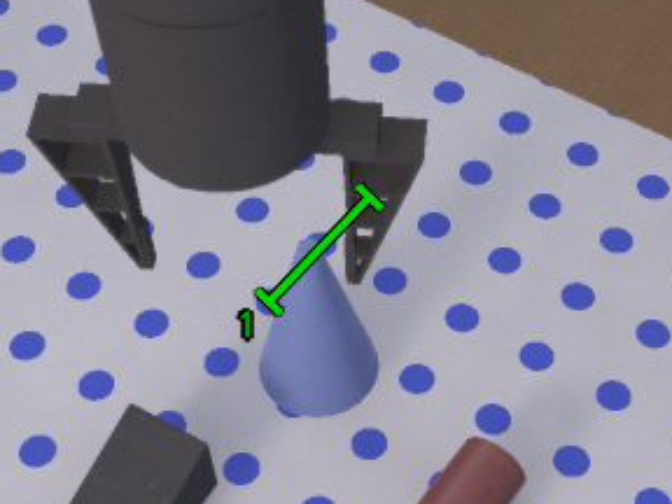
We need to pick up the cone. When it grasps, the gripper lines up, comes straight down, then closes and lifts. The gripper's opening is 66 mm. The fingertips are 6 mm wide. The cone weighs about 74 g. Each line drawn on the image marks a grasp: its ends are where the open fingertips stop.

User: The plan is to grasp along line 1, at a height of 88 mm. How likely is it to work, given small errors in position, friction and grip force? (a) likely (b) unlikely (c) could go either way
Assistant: b
